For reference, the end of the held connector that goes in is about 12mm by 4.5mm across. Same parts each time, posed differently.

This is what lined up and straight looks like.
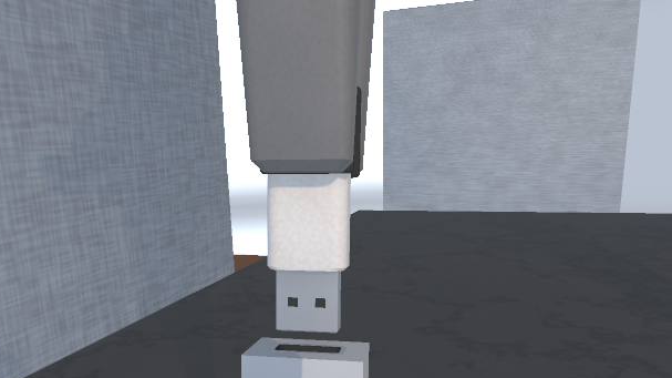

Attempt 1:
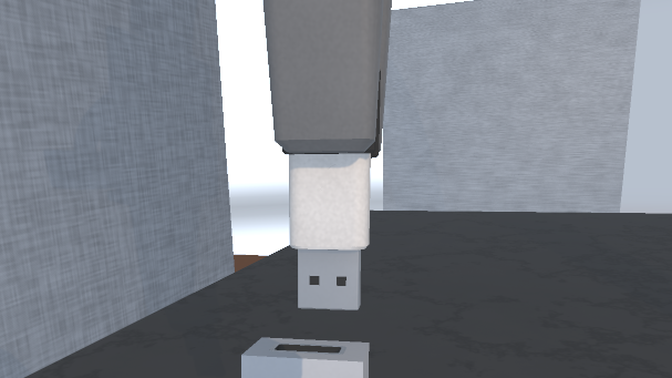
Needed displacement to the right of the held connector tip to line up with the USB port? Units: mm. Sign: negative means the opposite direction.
-4.0
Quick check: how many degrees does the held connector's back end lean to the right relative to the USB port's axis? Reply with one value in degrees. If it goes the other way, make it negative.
0
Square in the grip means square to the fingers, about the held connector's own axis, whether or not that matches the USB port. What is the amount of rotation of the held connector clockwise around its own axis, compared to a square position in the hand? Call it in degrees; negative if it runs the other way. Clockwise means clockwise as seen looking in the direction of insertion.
0
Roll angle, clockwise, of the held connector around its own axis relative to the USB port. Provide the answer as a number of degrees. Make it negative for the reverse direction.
0
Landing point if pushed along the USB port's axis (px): (328, 345)
